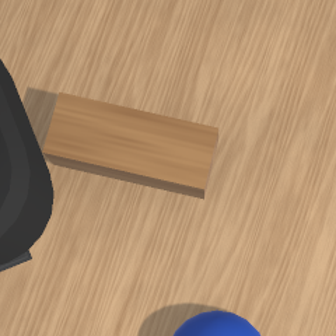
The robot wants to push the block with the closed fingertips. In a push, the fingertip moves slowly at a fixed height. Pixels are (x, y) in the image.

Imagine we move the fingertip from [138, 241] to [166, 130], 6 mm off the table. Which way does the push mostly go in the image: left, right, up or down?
up

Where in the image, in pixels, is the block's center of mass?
[133, 147]

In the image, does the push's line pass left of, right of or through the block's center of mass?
Right of it

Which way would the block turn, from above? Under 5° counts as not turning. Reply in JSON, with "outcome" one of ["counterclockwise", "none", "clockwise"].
{"outcome": "counterclockwise"}
